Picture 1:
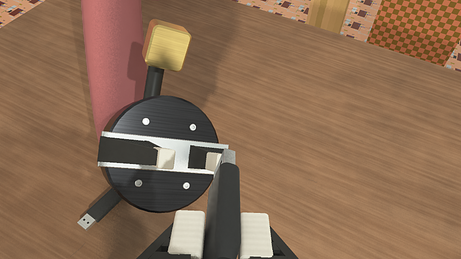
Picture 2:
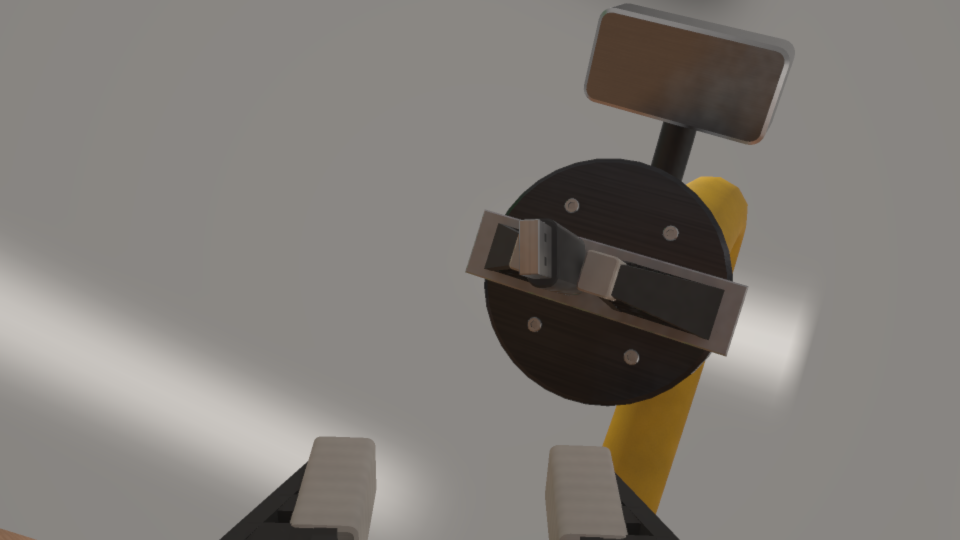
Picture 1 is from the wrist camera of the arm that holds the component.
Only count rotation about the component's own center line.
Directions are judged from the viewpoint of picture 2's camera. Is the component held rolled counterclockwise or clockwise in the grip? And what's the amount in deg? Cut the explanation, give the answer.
Counterclockwise, 18°
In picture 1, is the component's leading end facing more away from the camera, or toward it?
Away
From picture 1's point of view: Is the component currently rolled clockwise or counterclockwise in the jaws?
Clockwise
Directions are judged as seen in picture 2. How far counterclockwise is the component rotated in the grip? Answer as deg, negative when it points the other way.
18
